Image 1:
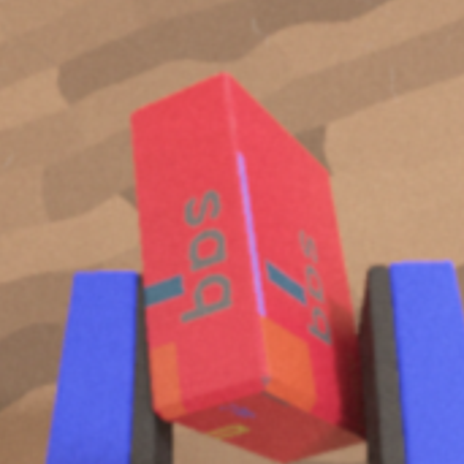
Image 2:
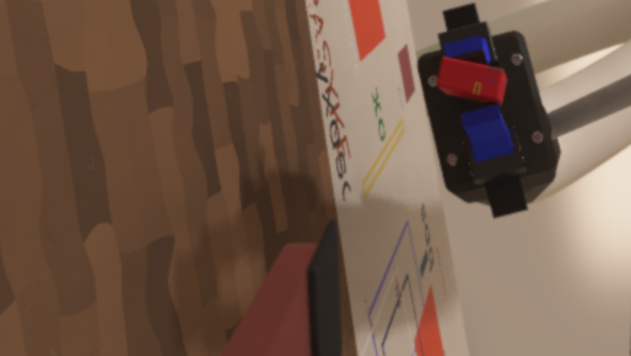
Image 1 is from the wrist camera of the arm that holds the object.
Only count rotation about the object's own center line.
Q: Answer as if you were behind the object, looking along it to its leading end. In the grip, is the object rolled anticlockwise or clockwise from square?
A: anticlockwise

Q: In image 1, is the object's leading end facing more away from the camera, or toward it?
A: away

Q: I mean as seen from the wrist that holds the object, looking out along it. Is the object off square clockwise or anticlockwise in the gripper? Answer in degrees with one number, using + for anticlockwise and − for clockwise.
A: 27

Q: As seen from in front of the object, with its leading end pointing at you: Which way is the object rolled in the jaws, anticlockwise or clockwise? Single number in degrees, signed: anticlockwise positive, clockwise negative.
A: -27
